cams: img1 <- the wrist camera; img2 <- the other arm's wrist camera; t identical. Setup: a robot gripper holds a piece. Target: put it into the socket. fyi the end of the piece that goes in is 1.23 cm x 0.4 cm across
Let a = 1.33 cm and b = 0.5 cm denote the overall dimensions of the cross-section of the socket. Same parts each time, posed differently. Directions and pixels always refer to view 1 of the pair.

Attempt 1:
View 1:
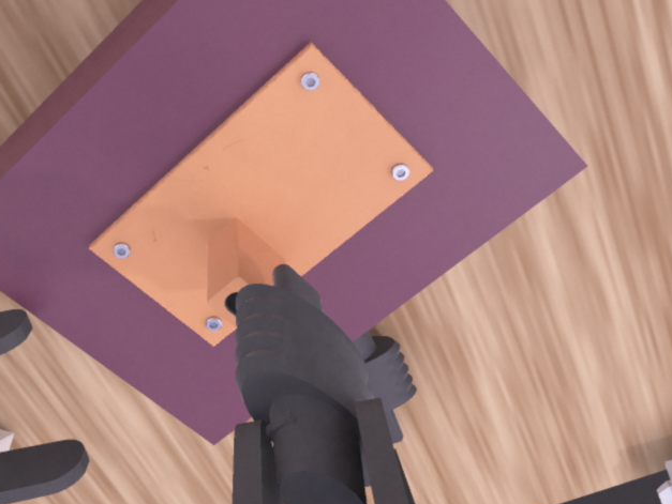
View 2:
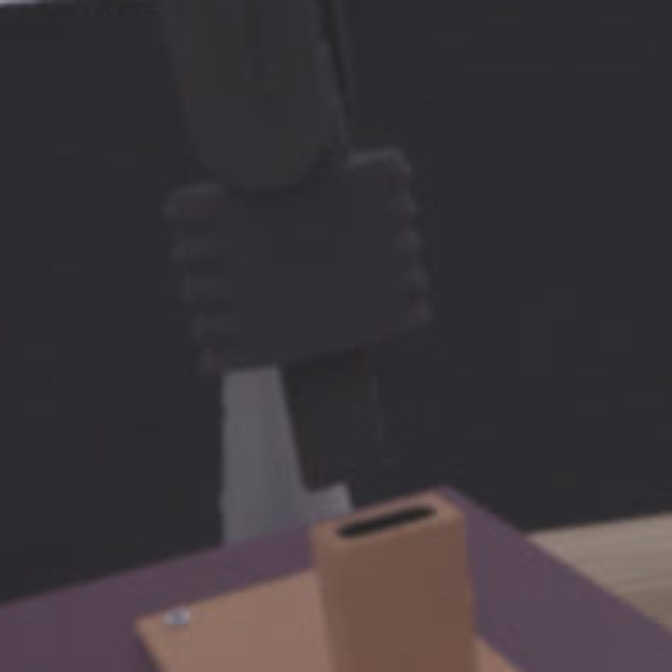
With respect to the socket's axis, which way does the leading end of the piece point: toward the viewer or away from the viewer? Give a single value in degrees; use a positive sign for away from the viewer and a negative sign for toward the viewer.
2

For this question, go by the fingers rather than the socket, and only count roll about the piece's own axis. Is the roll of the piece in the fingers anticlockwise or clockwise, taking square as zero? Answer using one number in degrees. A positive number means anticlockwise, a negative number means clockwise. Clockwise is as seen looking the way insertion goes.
30

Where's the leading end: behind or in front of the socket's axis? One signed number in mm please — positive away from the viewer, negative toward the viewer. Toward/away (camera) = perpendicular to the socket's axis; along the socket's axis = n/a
-7.9
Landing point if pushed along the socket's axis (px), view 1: (295, 277)

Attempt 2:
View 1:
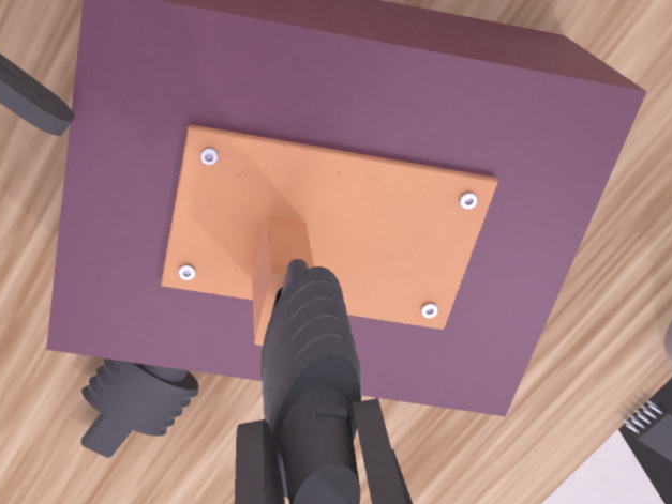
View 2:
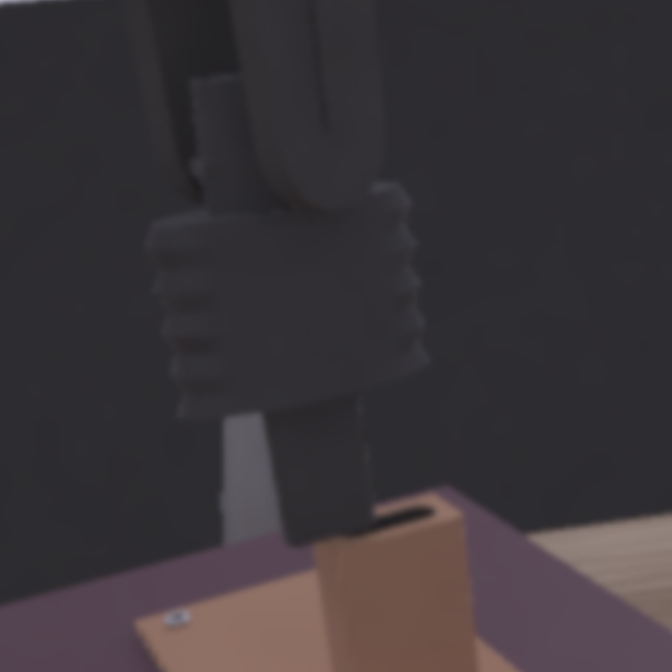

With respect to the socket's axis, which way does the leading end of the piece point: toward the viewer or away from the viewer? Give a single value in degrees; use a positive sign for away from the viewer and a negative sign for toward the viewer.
0

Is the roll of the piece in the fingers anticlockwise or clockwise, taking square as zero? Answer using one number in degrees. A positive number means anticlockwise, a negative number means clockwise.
-23

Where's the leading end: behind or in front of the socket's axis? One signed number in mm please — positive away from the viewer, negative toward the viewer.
-7.2
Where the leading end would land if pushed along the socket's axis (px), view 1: (293, 282)
